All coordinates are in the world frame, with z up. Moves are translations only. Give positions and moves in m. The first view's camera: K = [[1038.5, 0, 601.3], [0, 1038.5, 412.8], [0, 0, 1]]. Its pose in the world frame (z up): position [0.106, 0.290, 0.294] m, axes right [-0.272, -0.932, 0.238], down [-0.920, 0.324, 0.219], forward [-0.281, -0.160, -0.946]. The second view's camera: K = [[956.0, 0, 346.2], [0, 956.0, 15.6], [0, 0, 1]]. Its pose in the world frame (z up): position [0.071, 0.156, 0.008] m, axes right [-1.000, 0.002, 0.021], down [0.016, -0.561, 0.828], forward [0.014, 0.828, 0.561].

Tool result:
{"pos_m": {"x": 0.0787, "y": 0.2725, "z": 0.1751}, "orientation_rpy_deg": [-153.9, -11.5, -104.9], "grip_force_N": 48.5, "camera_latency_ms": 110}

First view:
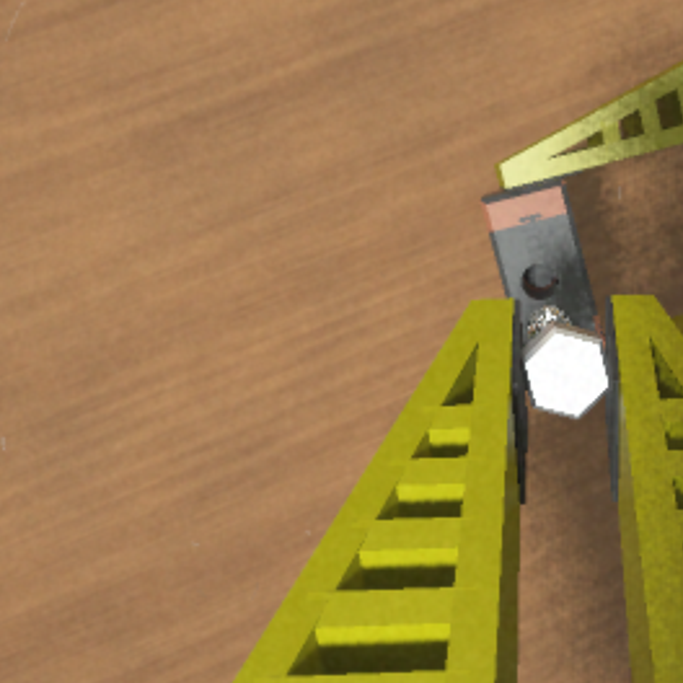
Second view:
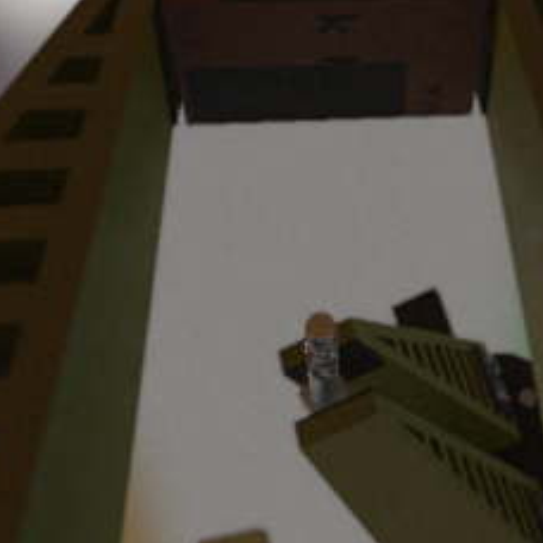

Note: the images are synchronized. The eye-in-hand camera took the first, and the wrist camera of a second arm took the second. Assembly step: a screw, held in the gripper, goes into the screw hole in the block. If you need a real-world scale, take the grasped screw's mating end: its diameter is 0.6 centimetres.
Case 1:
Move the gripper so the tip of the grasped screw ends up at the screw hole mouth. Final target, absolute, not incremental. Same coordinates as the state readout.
{"x": 0.0749, "y": 0.2620, "z": 0.1079}
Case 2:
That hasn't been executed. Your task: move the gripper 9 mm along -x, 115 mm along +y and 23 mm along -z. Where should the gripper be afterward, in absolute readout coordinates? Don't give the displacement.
{"x": 0.0697, "y": 0.3875, "z": 0.1521}
